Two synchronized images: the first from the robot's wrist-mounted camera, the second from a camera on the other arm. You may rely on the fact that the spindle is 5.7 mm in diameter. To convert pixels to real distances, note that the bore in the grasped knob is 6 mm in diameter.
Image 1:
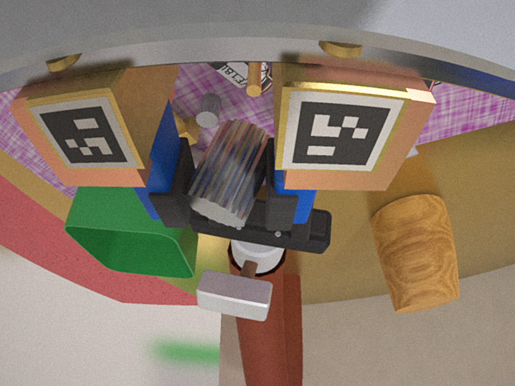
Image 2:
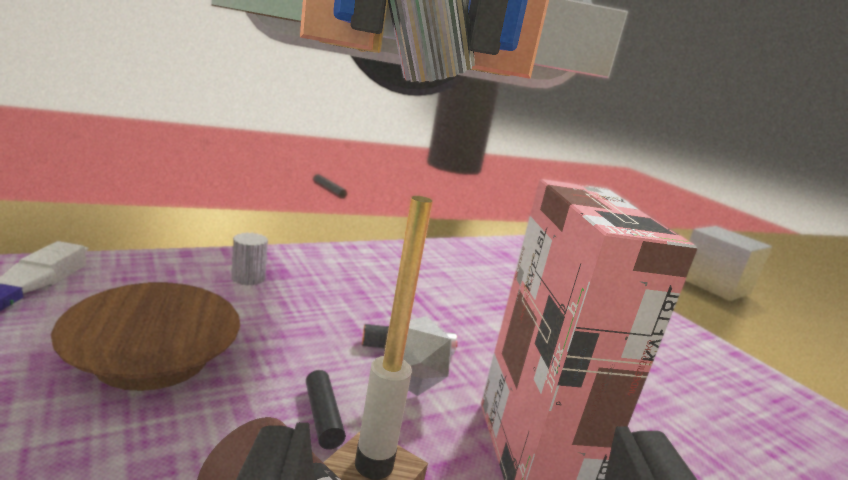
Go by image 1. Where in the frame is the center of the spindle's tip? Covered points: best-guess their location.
(253, 91)

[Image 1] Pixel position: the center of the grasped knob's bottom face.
(247, 139)

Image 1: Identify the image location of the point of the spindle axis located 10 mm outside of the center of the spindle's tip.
(252, 107)

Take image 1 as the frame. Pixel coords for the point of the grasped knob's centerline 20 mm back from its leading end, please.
(218, 199)

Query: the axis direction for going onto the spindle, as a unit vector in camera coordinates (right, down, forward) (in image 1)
[0.00, -0.83, 0.56]

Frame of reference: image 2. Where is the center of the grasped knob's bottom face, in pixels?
(439, 70)

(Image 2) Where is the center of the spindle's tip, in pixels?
(422, 199)

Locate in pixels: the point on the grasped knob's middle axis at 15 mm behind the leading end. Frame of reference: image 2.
(428, 4)

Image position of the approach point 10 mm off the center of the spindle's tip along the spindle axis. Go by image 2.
(428, 161)

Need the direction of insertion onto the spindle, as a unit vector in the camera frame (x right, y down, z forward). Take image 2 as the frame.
[-0.17, 0.92, 0.36]

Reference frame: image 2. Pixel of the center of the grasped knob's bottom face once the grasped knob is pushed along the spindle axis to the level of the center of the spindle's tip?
(417, 192)

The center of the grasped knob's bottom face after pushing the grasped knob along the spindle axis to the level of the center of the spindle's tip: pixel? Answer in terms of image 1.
(251, 78)

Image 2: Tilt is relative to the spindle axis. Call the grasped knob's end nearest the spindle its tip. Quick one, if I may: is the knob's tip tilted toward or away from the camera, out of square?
Away

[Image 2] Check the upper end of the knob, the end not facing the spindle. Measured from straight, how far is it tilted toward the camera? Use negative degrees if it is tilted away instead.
13°

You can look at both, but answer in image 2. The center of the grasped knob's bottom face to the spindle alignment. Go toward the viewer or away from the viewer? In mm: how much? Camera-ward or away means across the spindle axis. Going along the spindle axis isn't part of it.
toward, 5.8 mm

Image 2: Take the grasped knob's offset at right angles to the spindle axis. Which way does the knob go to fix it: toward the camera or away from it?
Toward the camera, 5.8 mm.

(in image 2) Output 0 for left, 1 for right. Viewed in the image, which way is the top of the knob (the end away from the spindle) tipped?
0

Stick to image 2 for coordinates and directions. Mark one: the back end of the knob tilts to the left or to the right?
left

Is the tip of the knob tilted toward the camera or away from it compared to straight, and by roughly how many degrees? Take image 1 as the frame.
Toward the camera, 12°

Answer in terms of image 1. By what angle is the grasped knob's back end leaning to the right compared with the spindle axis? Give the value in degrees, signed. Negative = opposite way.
-20

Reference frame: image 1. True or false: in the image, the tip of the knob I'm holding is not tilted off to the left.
True
